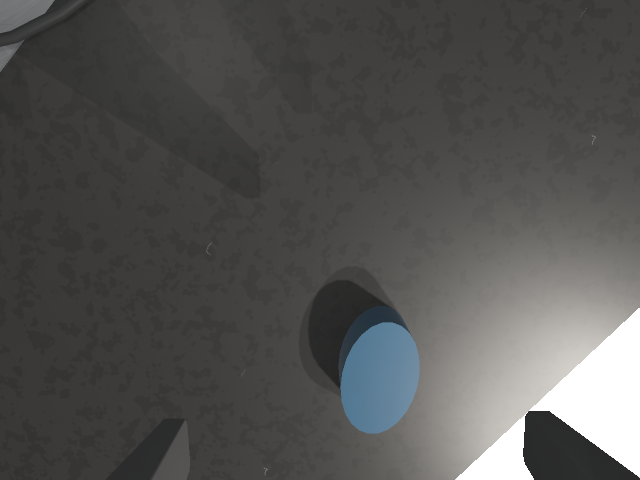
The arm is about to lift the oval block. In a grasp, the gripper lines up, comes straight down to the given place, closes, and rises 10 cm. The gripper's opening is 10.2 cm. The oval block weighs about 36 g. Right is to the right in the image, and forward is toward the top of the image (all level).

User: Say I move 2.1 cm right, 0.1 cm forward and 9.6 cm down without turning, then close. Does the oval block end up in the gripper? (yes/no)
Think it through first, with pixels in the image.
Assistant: Open fingertips: (280, 326) and (485, 322)
Their height above the table: 1.2 cm
Way in: clear.
The fingers overlap it by 1.3 cm from their tips.
Width at the pads: 3.1 cm
Once gripped, the pads press on it about 20° from head-on.
Weight: about 36 g
Center of mass: (377, 368), 2.2 cm horizontally from the middle of where it's gripped
The pads can hold that.
Answer: yes

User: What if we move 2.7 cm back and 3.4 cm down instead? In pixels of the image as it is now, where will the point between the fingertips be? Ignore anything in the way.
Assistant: (348, 449)

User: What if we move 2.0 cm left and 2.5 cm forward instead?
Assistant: (290, 361)
